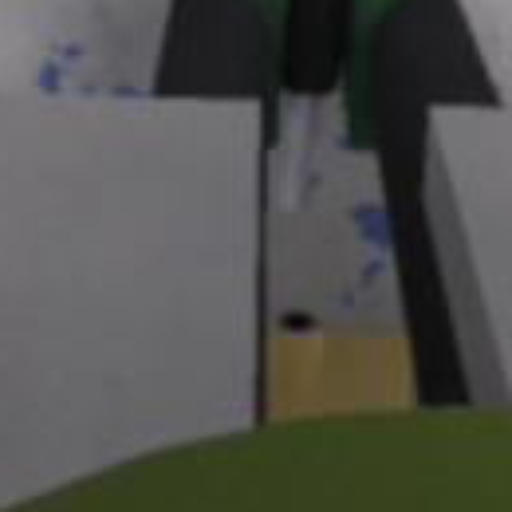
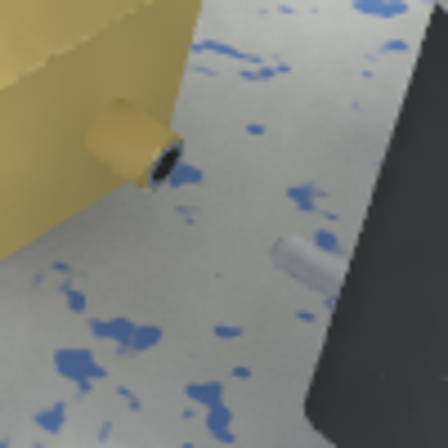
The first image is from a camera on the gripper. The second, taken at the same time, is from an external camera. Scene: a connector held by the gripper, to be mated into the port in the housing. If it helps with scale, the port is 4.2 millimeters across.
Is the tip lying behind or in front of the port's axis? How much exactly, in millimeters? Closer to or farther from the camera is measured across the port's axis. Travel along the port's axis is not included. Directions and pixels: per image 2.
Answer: Behind, 2.2 mm
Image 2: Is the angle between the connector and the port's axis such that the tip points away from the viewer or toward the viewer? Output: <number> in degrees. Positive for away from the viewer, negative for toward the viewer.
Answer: 6
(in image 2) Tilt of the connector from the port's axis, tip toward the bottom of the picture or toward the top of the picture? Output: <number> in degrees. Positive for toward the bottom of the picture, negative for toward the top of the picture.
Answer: 2
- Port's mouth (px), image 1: (296, 321)
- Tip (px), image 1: (293, 205)
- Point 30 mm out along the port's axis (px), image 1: (307, 107)
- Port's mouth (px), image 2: (165, 165)
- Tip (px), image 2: (279, 247)
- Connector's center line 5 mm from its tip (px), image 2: (315, 268)
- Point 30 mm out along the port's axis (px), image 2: (385, 307)
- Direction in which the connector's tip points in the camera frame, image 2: [-0.65, -0.50, 0.57]
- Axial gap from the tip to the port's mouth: 15.4 mm
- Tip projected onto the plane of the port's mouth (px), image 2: (168, 175)
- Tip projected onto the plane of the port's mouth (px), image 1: (287, 313)
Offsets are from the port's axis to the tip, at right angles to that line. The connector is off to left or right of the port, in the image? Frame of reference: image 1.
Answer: Left
